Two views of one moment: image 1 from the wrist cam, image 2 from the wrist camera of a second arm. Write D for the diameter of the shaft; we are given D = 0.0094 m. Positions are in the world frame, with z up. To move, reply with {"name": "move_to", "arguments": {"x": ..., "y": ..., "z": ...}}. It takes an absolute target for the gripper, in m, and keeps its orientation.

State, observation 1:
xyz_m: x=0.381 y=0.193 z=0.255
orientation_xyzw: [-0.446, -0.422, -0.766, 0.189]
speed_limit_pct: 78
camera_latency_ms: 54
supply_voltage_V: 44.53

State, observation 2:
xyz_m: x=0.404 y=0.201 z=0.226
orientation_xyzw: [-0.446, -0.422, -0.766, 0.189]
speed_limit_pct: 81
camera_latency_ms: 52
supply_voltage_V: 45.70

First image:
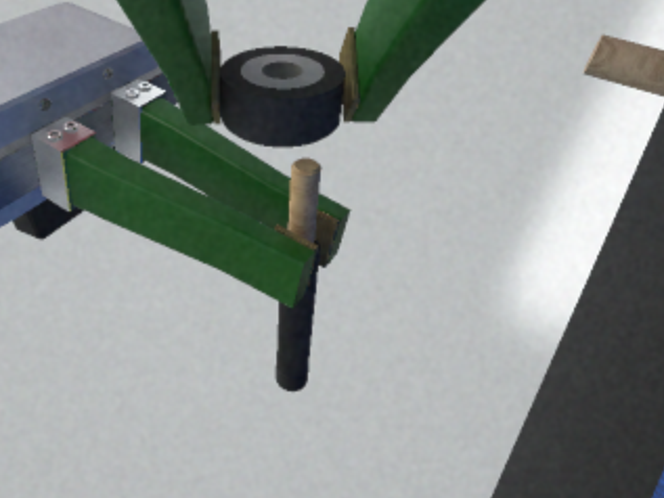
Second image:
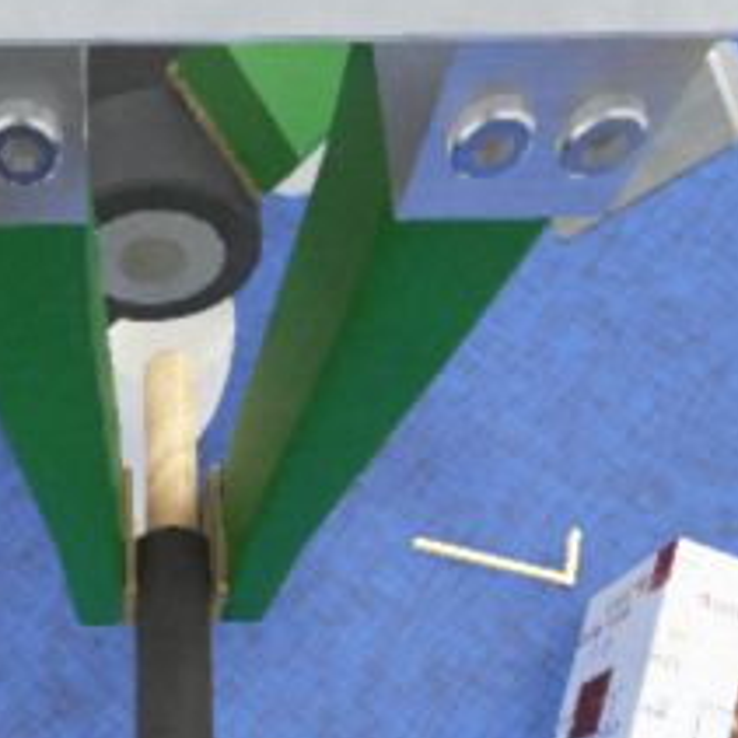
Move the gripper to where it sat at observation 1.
{"name": "move_to", "arguments": {"x": 0.381, "y": 0.193, "z": 0.255}}
